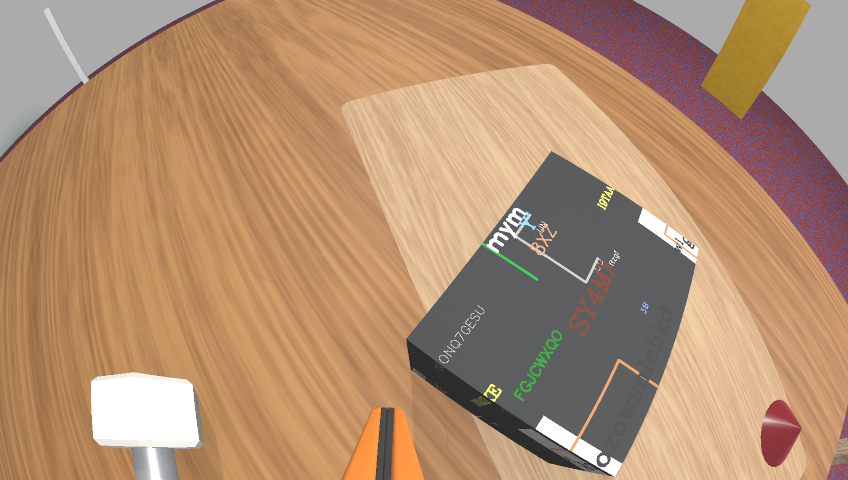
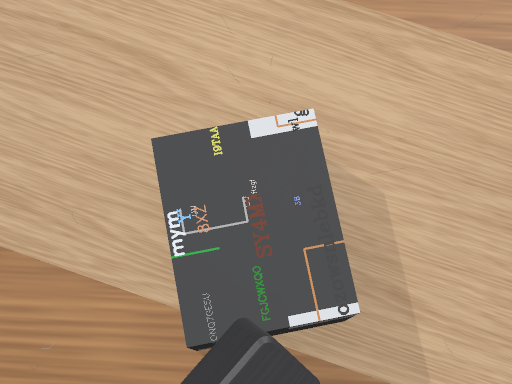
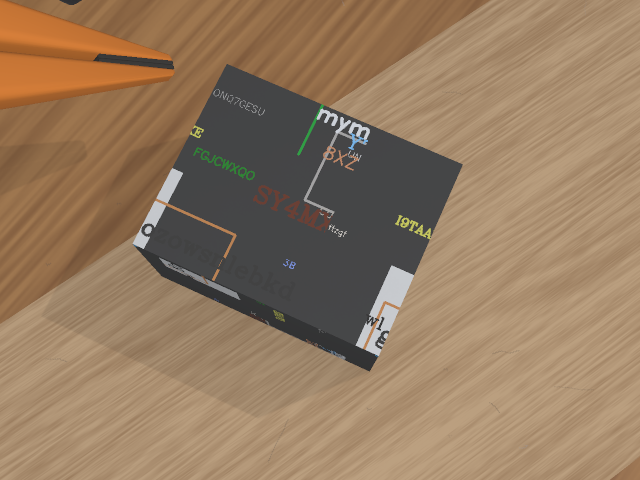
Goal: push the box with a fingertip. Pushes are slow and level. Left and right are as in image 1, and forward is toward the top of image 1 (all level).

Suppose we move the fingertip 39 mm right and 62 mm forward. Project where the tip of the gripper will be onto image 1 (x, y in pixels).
(493, 247)

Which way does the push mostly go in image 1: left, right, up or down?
up

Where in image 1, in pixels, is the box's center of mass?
(558, 316)

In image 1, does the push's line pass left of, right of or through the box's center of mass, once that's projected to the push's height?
Left of it

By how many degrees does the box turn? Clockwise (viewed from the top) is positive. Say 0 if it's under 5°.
28
